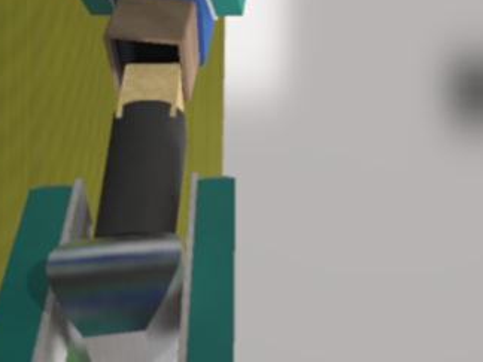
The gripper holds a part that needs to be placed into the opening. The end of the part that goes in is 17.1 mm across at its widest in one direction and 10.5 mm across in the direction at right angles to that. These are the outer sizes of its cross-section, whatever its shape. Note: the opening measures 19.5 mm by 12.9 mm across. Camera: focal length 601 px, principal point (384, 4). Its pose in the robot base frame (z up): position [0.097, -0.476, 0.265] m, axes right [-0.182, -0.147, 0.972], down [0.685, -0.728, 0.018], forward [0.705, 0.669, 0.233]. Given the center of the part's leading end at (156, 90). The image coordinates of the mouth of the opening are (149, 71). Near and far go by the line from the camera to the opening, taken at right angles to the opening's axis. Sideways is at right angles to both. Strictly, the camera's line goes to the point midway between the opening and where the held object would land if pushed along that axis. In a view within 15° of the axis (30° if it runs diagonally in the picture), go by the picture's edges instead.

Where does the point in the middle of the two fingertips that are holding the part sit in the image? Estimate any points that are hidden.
(141, 197)

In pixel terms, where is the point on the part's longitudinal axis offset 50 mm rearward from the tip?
(122, 337)

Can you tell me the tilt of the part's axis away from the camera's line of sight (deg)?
48°

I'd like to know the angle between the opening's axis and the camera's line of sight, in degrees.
55°

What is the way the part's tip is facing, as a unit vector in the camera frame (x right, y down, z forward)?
[-0.18, -0.64, 0.74]

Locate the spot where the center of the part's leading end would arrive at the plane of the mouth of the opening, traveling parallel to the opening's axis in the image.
(164, 64)

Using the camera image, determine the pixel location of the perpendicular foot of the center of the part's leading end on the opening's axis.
(141, 97)

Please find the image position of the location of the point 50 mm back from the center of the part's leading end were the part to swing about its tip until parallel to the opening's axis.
(81, 352)

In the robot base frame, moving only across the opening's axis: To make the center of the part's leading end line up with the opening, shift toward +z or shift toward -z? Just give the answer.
-z

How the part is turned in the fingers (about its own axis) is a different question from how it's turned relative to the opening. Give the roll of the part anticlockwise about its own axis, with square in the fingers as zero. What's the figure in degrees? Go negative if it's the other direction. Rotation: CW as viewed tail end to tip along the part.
0

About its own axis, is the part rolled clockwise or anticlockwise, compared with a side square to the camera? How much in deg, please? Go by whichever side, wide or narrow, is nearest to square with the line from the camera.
Anticlockwise, 9°

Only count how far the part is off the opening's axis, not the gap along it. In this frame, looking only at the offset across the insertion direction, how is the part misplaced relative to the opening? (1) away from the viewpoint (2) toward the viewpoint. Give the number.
2

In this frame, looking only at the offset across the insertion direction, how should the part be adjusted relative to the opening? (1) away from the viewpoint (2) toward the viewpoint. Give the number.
1

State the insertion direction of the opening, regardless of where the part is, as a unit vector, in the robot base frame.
[0.00, 0.99, 0.12]

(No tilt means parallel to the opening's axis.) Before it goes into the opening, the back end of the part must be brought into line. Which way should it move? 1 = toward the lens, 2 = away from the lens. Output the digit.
2

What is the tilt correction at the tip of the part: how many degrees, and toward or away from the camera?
8° toward the camera

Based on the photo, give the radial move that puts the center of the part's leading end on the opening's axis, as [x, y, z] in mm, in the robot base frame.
[3.0, 0.4, -3.5]

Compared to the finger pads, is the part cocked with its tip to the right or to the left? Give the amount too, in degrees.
0°

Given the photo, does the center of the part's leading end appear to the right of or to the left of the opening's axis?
Right
